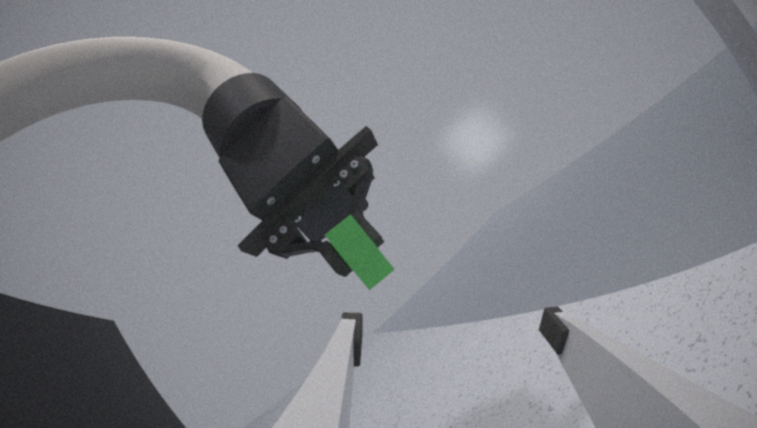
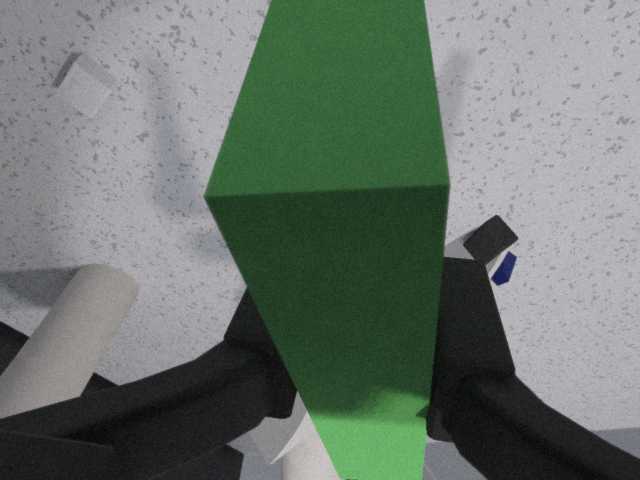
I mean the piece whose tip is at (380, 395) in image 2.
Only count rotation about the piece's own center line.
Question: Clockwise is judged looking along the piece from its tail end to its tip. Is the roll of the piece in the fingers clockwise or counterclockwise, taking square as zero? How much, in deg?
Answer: 3° counterclockwise
